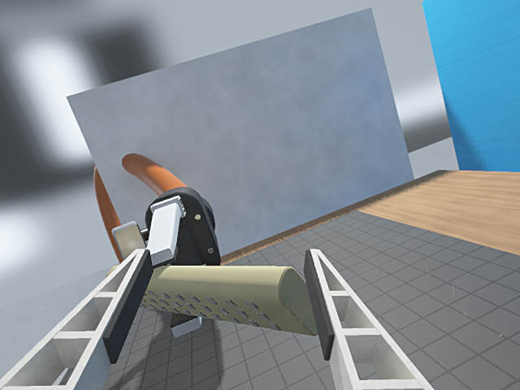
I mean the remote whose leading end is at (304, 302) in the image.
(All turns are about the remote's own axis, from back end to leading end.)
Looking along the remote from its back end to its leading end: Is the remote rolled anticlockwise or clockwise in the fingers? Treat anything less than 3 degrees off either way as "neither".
clockwise

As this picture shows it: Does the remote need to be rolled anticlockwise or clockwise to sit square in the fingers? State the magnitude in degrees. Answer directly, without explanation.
clockwise, 26.4 degrees
